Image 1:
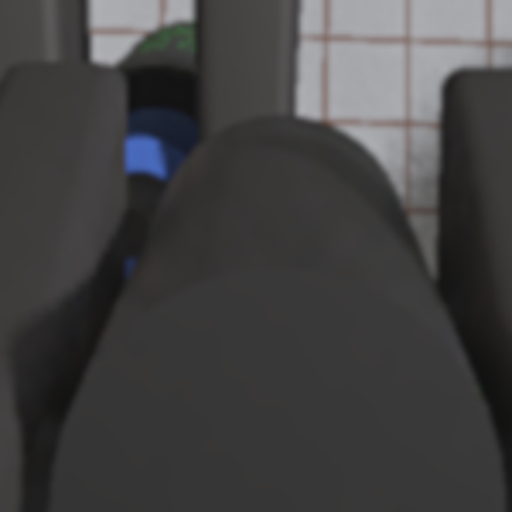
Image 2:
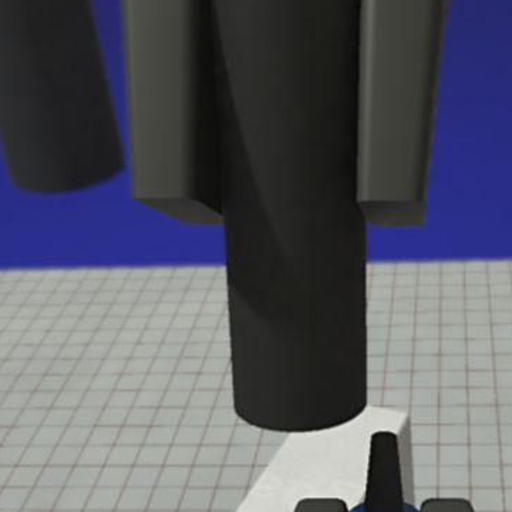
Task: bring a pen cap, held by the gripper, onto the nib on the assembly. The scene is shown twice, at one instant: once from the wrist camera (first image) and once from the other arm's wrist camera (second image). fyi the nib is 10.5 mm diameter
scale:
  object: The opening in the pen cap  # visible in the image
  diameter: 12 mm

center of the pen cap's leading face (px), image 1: (281, 245)
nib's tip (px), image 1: (127, 234)
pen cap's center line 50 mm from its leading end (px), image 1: (278, 449)
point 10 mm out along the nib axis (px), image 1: (114, 259)
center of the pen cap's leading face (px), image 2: (301, 404)
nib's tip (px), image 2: (383, 436)
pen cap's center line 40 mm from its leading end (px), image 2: (289, 49)
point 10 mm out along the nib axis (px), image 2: (383, 357)
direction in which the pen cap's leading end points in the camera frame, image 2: [0.00, 0.95, 0.30]
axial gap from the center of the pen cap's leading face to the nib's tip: 3.9 mm
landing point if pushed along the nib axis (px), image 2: (302, 434)
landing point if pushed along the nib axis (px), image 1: (281, 235)
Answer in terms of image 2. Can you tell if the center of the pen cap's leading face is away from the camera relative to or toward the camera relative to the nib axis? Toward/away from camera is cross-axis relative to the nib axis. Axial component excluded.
away
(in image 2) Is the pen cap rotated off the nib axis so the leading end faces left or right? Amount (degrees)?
0°
